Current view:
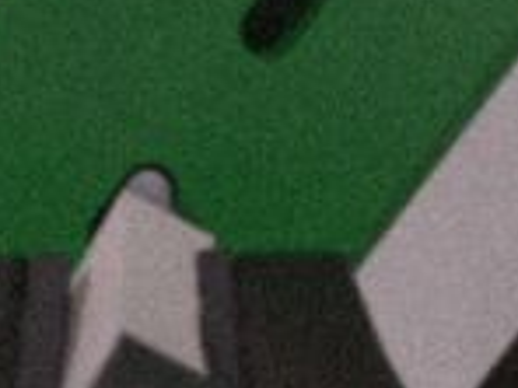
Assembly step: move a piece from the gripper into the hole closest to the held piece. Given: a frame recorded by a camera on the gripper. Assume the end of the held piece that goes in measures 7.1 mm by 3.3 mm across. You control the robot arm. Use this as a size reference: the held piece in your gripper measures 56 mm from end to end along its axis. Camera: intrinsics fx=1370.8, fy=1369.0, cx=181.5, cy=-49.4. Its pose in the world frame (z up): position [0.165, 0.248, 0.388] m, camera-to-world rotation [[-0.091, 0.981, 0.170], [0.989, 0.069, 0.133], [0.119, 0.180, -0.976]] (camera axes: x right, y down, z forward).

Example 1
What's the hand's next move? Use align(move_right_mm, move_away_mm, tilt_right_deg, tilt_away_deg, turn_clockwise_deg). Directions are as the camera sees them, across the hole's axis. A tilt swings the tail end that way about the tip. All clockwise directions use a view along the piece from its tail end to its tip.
align(-0.2, -0.2, 0, 0, 7)
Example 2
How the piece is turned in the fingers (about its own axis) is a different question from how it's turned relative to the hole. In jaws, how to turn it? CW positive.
-30°
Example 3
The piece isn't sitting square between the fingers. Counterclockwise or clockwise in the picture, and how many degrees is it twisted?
Clockwise, 30°
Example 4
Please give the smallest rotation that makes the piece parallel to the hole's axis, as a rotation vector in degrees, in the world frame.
[0, 0, 0]
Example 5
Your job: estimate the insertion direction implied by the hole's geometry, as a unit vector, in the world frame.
[0.08, 0.11, -0.99]
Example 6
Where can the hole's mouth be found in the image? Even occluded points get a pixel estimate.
[133, 213]
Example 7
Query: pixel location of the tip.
[135, 216]
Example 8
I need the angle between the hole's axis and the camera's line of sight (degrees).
16°
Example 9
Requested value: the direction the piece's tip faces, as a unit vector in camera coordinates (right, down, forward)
[-0.02, -0.09, 1.00]
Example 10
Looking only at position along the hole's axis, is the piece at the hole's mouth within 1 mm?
Yes
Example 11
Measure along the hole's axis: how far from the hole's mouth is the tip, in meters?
0.0002 m
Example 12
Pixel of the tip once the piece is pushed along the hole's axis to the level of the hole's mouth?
[135, 215]
